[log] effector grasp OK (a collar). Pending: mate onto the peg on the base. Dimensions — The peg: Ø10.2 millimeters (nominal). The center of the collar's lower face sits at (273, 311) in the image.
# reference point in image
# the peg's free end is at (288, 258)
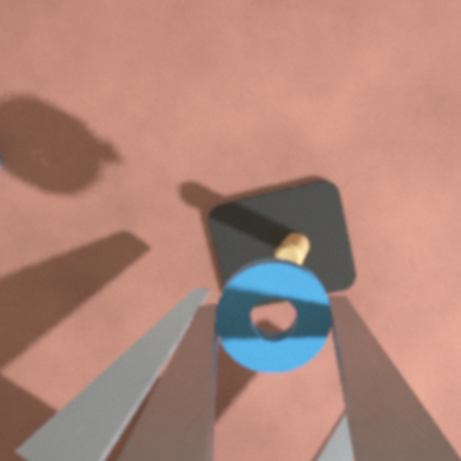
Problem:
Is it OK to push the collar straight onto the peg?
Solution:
No. Tilt the collar's rear end 9.5 deg to the left and 2.2 deg toward the top of the picture, pivoting on its leading end. Move the collar 9 mm toward the top of the picture. Then push it straight on.
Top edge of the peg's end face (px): (288, 247)
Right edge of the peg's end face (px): (298, 258)
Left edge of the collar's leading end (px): (217, 312)
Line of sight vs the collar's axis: 18.7 deg
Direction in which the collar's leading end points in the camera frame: [-0.02, -0.27, 0.96]
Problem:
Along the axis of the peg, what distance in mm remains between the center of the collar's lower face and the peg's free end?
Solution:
Hard to tell when looking along the axis: probably 31 to 51 mm. A side view would settle it.
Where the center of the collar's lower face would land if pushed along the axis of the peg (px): (288, 282)
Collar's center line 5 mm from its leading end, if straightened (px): (270, 316)
